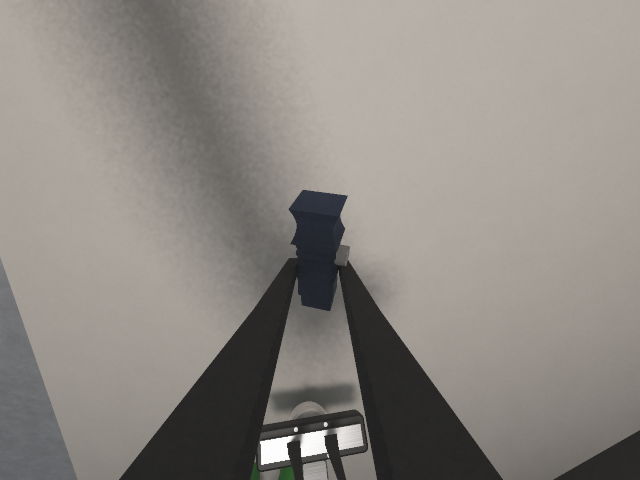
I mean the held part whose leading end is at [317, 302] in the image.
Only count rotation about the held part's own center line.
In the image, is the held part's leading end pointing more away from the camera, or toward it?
Away
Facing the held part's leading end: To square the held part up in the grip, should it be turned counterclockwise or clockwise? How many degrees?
Clockwise, 14°
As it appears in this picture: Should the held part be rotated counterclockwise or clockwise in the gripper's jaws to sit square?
Counterclockwise
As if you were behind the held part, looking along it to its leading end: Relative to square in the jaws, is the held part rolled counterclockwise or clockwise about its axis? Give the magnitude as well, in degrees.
Clockwise, 14°
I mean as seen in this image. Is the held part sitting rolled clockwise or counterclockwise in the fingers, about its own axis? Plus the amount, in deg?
Clockwise, 14°
